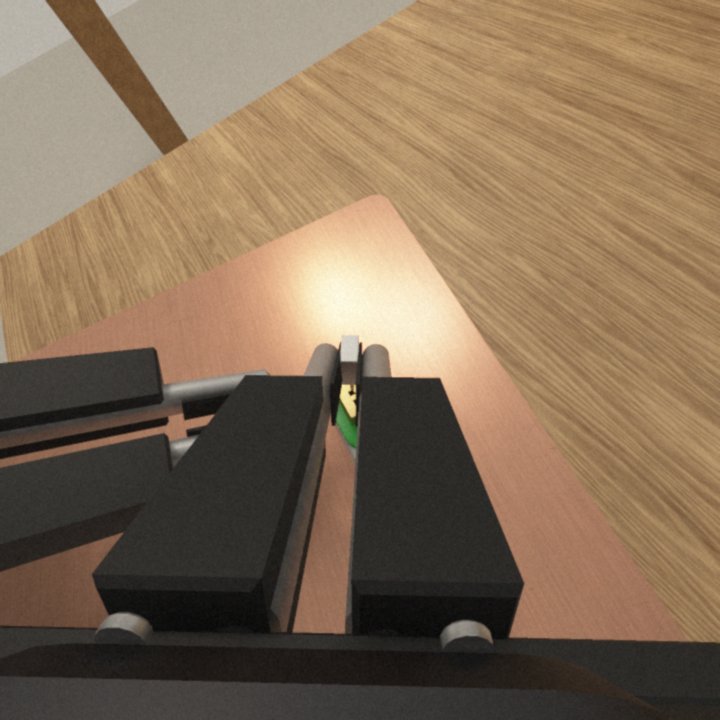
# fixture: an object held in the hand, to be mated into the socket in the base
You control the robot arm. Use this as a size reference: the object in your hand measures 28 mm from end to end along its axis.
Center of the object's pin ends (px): (352, 382)
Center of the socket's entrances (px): (354, 397)
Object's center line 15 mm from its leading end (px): (351, 365)
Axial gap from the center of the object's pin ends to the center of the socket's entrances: 2.21 cm
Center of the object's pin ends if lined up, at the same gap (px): (352, 375)
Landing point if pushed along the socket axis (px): (354, 403)
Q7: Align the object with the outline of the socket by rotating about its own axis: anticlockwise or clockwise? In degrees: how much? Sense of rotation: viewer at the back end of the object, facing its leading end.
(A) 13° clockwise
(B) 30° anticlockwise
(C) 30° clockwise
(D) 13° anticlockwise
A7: B
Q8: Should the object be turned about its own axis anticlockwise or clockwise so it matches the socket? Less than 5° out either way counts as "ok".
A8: Anticlockwise
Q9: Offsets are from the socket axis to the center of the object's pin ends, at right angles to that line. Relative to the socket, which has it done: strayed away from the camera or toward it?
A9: toward
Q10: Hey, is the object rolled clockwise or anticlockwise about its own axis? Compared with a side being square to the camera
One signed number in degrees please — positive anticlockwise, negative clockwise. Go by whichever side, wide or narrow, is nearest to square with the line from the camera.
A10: -7
